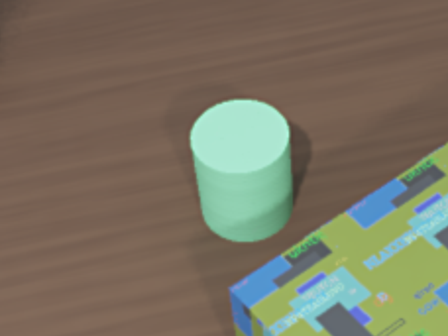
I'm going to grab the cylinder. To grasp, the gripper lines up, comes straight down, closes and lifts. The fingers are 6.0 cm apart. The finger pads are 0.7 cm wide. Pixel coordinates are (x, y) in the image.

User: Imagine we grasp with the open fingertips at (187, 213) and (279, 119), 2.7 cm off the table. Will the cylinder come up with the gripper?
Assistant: Yes.
